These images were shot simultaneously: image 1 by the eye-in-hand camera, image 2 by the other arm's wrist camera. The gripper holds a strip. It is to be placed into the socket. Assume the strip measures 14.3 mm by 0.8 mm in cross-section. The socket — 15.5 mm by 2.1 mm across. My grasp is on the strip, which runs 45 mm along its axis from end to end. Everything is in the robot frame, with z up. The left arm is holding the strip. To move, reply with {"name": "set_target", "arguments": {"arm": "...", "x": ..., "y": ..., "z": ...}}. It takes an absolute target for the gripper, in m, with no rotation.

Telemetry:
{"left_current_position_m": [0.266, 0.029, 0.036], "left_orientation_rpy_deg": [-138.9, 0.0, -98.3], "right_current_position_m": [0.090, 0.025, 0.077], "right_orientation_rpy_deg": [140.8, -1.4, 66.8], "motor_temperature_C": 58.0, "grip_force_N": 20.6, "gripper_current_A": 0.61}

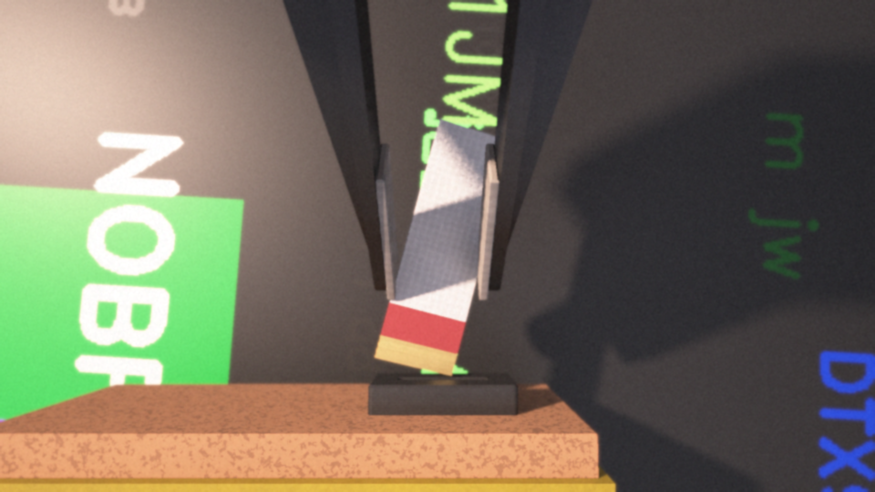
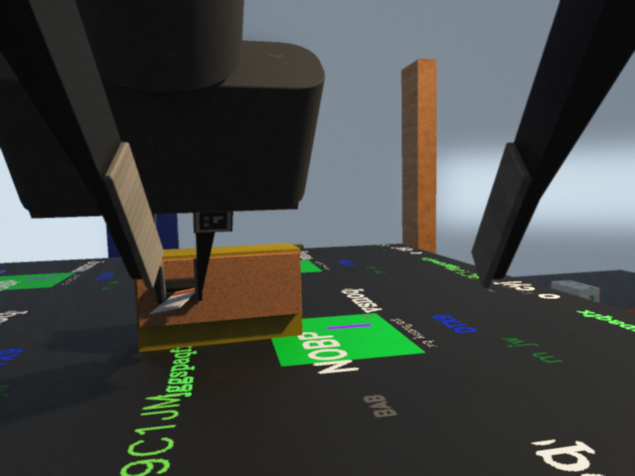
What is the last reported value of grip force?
20.6 N
